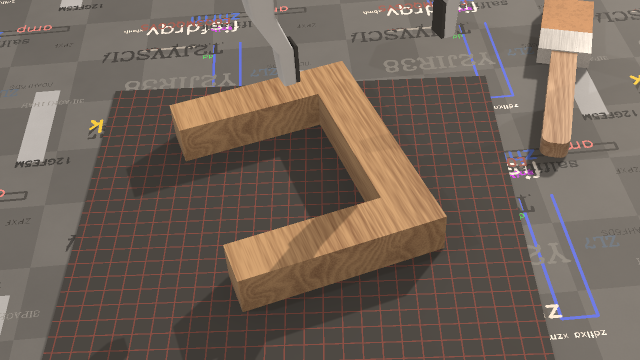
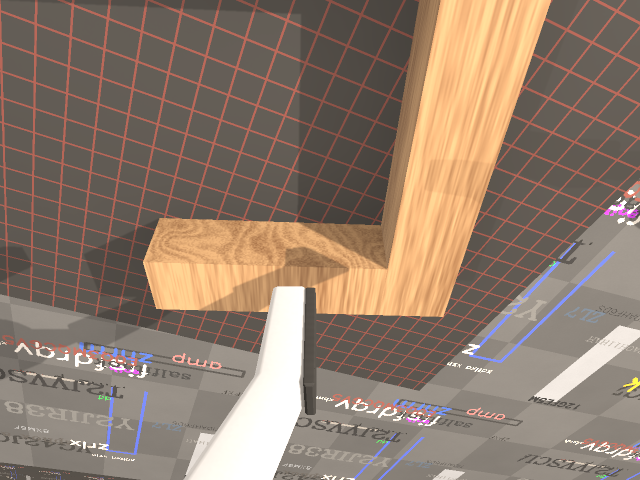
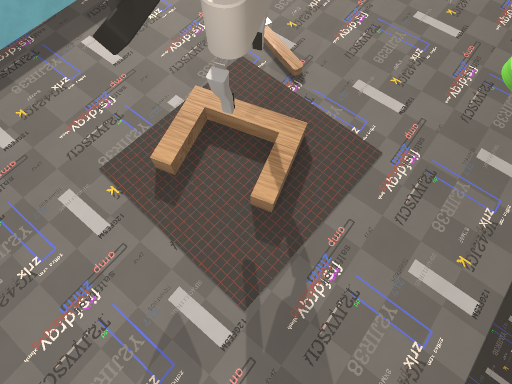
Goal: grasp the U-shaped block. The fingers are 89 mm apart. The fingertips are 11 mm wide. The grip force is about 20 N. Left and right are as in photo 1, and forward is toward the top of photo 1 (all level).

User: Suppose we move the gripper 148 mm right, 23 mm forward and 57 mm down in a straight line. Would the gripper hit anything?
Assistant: No.
